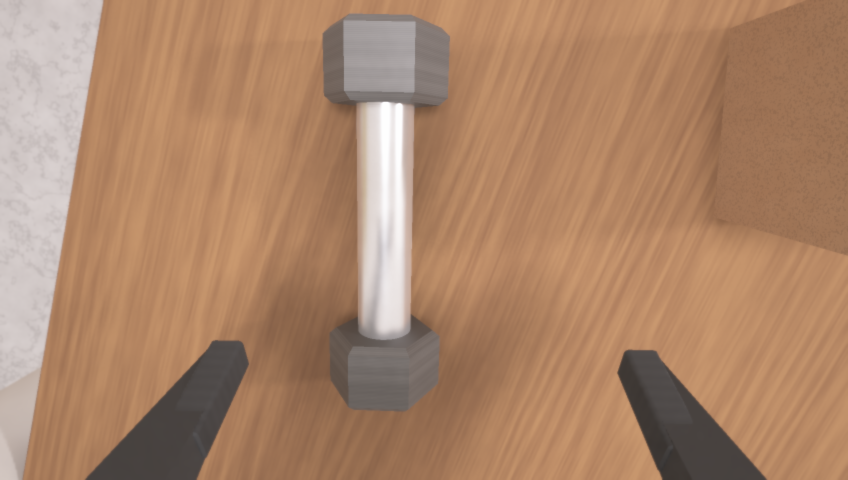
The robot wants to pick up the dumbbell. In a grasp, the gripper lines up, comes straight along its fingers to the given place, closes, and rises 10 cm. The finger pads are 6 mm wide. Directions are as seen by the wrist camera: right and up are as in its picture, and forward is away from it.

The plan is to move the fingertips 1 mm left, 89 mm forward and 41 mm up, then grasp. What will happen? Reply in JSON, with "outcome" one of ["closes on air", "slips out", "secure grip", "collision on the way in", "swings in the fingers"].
{"outcome": "secure grip"}

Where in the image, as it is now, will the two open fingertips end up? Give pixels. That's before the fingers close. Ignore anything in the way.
[320, 214] and [531, 217]
